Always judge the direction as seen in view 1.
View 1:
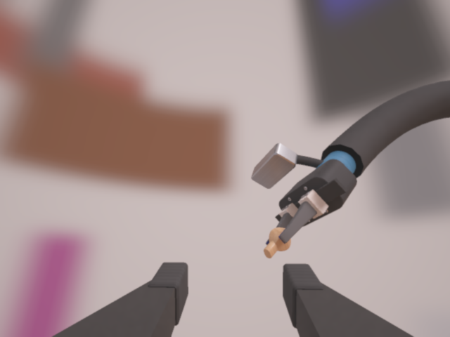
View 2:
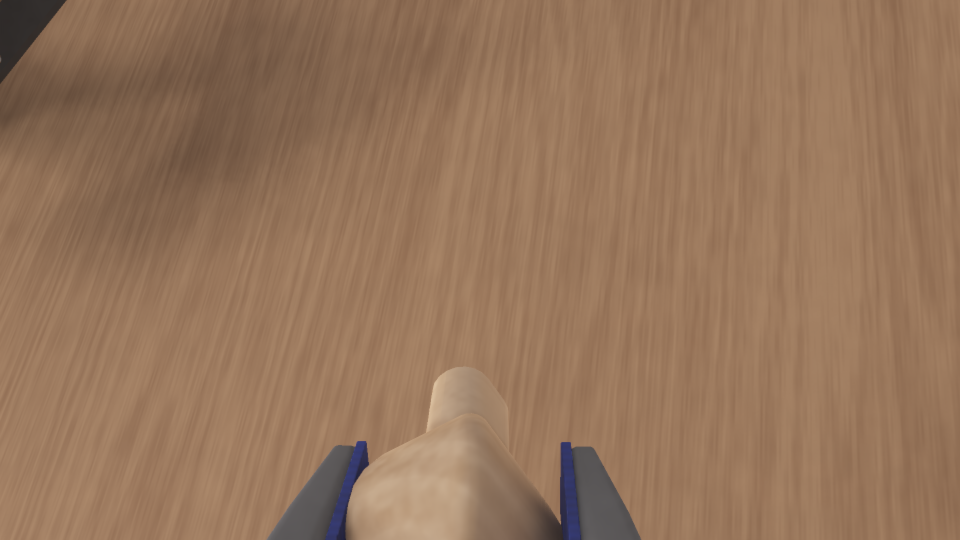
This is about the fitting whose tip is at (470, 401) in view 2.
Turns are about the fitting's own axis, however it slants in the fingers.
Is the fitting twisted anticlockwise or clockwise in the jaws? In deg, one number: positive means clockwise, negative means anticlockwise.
30
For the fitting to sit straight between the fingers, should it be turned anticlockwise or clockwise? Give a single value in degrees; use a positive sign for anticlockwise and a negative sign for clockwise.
30
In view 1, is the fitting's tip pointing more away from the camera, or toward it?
Toward
